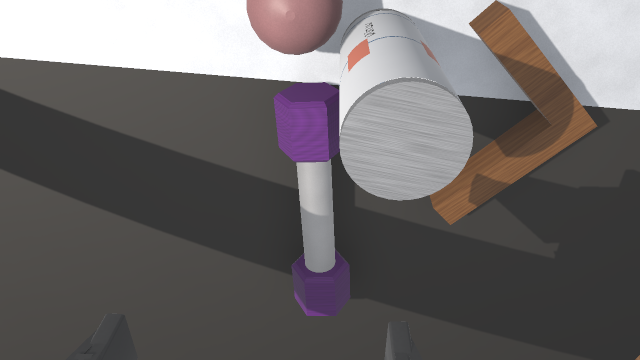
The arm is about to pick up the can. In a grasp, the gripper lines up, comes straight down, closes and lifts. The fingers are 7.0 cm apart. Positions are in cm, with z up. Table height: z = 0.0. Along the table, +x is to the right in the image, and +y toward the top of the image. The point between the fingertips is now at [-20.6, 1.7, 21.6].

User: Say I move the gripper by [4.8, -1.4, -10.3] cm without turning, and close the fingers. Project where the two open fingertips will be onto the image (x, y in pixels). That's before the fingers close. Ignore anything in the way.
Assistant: [319, 185] and [467, 188]

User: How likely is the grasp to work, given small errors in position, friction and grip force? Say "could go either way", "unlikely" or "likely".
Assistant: unlikely

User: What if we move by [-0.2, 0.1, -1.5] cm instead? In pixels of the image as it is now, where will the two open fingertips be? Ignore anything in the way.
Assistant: [144, 295] and [375, 301]

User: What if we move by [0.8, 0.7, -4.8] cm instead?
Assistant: [202, 216] and [399, 220]

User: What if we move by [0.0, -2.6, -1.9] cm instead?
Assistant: [169, 343] and [375, 349]
